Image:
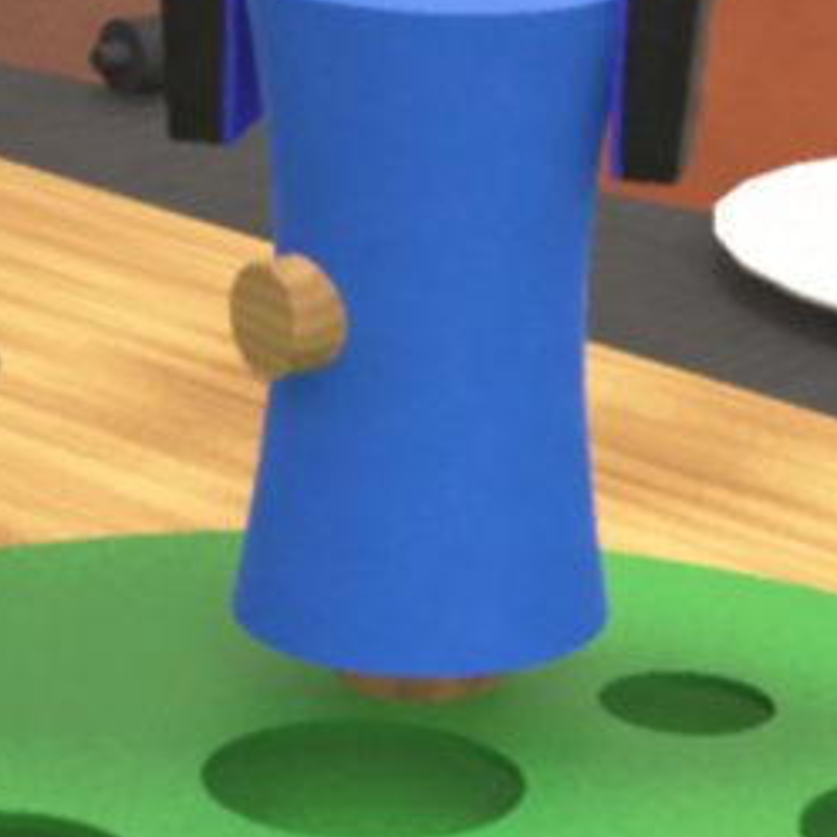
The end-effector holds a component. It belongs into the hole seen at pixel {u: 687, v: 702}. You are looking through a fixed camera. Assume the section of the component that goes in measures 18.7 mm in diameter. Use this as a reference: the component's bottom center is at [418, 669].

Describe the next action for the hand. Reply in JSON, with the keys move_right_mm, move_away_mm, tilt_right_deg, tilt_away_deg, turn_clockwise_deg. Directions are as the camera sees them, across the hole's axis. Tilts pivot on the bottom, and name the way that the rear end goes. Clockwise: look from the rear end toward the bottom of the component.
{"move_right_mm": 28.8, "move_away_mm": -3.6, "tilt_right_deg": 1, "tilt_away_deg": 2, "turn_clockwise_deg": 0}
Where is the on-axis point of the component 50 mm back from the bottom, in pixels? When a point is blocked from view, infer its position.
[432, 221]
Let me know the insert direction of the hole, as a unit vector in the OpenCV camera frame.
[-0.08, 0.96, 0.27]
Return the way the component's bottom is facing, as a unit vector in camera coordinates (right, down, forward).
[-0.06, 0.95, 0.30]
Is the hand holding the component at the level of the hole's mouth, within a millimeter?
yes
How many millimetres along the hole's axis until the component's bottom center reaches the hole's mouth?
0.5 mm
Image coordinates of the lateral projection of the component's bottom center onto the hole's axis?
[687, 698]
